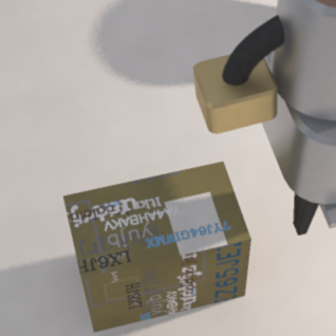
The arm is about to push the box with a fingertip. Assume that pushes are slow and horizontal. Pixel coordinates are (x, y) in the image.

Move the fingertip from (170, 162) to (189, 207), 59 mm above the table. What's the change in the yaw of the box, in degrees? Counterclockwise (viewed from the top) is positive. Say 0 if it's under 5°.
-19
